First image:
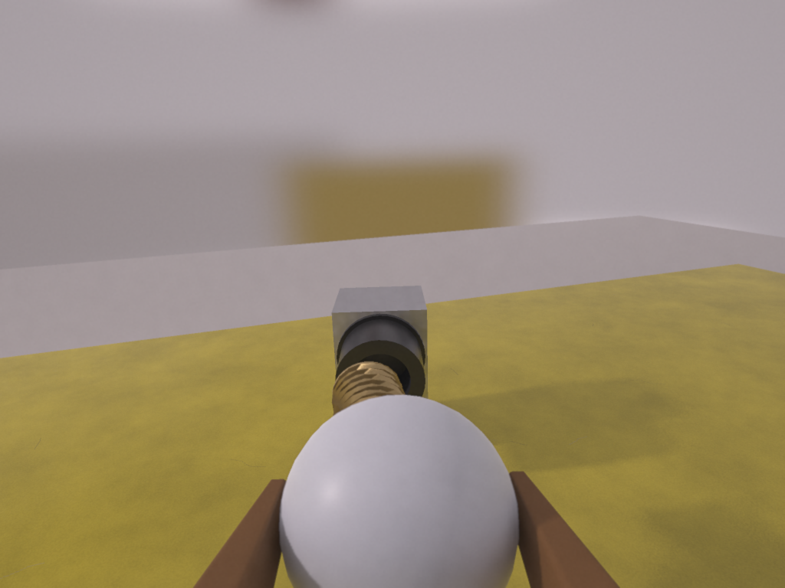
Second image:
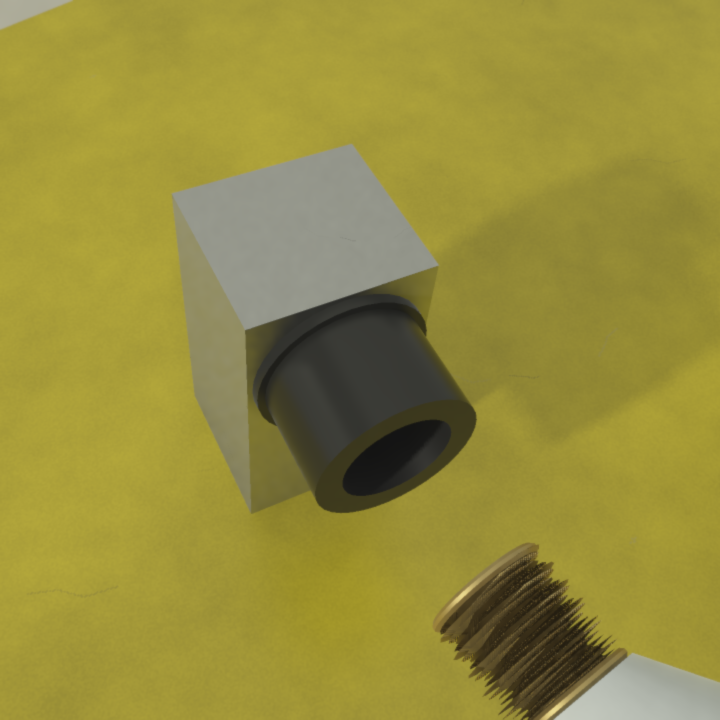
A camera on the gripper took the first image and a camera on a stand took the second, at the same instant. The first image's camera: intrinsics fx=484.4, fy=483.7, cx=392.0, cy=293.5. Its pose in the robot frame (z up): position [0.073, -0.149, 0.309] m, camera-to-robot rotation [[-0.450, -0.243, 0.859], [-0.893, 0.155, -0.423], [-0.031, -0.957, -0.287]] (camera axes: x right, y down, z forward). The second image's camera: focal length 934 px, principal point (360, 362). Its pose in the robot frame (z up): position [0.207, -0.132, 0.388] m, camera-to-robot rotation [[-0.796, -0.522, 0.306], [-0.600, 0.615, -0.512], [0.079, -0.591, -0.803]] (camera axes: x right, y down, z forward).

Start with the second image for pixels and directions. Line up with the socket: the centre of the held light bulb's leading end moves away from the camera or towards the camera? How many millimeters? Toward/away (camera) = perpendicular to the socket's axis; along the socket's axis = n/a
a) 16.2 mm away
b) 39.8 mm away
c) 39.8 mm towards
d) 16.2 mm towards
a
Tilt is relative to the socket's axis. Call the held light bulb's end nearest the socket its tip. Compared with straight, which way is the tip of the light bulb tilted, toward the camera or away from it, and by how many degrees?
Toward the camera, 6.7°
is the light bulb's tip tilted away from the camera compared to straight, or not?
no
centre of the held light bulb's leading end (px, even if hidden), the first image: (366, 391)
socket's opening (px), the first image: (380, 382)
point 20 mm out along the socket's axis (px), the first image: (379, 404)
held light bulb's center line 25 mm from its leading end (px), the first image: (376, 431)
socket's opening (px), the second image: (397, 458)
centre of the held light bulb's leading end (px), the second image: (482, 583)
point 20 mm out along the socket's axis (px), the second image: (441, 533)
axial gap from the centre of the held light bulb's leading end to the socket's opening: 37.9 mm
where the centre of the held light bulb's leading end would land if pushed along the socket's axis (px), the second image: (388, 427)
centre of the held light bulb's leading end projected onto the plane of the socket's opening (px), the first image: (369, 350)
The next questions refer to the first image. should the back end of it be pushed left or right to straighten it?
left
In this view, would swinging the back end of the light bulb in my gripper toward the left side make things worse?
No
